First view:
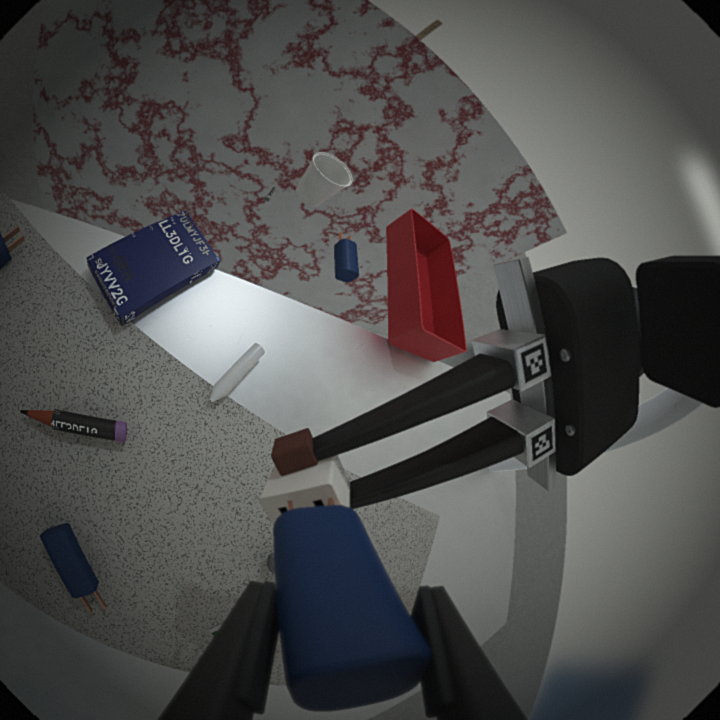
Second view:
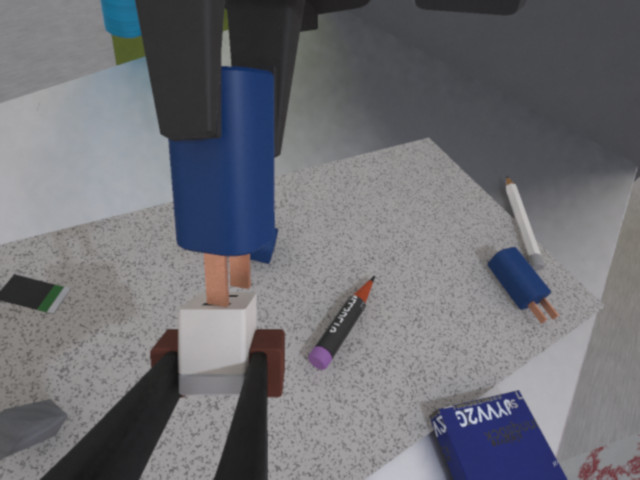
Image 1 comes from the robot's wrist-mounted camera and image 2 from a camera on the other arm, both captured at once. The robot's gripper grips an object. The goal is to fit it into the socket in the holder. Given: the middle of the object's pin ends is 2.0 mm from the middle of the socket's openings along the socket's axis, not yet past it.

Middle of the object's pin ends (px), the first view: (310, 506)
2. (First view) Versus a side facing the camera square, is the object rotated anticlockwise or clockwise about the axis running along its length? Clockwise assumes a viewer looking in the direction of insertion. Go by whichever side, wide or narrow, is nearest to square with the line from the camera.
Clockwise
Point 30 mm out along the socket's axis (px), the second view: (221, 200)
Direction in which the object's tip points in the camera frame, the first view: [-0.26, -0.11, 0.96]
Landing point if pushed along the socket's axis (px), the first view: (311, 502)
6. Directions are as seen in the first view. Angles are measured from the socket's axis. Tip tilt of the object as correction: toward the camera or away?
As correction, the tip should be tilted 8.6° toward the camera.
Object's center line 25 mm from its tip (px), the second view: (226, 213)
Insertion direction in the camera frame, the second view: [-0.01, 1.00, 0.04]
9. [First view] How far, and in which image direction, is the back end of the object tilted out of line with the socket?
12.4° to the right
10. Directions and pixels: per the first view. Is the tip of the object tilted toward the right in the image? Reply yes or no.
no
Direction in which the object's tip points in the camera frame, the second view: [-0.02, 0.95, 0.30]
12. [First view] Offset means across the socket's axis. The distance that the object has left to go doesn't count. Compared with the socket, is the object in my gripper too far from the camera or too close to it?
It's too close to the camera.
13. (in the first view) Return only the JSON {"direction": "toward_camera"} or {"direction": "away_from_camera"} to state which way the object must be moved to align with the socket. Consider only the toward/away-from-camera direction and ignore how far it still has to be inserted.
{"direction": "away_from_camera"}
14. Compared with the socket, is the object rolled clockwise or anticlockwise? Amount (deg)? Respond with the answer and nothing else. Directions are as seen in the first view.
Clockwise, 20.2°
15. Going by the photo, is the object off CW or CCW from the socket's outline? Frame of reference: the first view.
It's off 20.2° CW.
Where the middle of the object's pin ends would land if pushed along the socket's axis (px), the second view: (229, 302)
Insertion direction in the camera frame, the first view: [-0.02, -0.20, 0.98]
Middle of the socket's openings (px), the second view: (221, 299)
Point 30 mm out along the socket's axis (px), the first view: (288, 583)
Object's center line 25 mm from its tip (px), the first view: (322, 559)
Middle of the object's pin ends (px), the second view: (229, 295)
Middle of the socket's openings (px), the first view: (303, 512)
